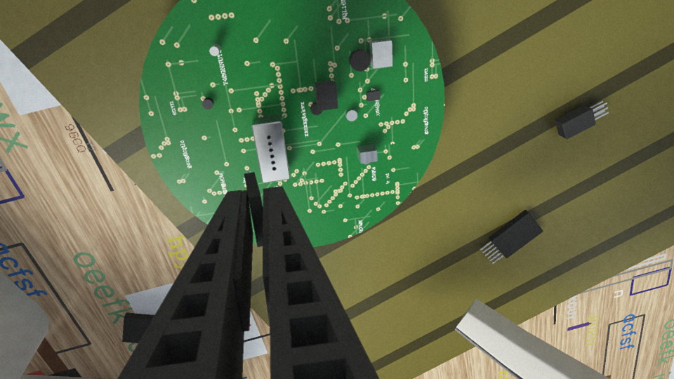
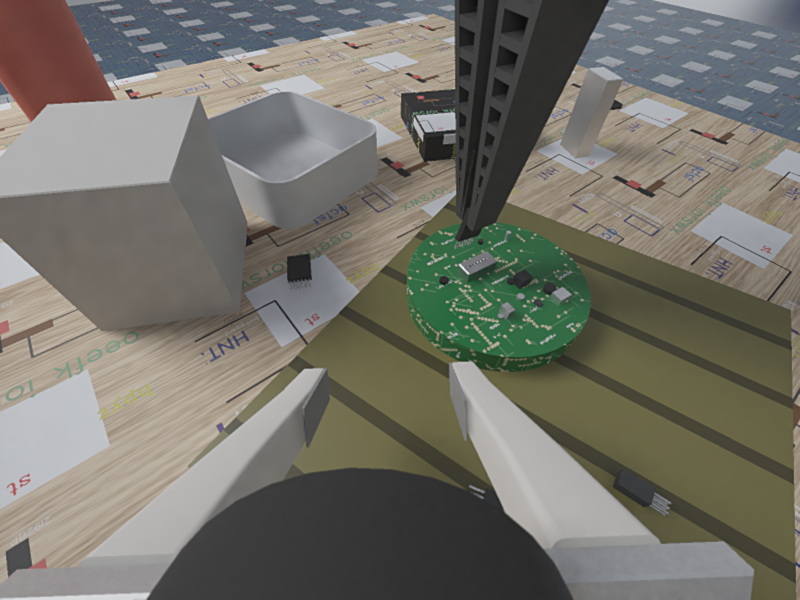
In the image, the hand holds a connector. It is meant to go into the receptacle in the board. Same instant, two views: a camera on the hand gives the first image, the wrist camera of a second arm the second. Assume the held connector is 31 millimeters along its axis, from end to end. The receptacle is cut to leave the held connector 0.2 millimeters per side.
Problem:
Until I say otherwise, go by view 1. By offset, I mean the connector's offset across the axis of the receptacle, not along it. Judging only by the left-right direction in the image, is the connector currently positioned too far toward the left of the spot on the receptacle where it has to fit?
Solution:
Yes
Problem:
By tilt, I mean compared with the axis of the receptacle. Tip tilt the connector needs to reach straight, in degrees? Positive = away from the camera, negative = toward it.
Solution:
-8°
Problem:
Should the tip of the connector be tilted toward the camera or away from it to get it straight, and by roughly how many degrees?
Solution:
Toward the camera, 8°
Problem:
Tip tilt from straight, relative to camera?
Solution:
8° away from the camera.
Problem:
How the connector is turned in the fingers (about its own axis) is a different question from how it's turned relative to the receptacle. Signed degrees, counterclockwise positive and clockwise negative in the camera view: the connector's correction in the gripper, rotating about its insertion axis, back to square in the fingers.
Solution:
-3°
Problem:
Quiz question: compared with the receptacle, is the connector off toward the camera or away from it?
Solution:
Away from it
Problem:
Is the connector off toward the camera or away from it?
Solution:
away
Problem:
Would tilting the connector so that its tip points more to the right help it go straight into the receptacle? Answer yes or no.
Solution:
yes
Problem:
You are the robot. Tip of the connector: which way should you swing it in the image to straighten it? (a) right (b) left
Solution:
a
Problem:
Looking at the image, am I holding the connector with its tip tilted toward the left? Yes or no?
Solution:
Yes
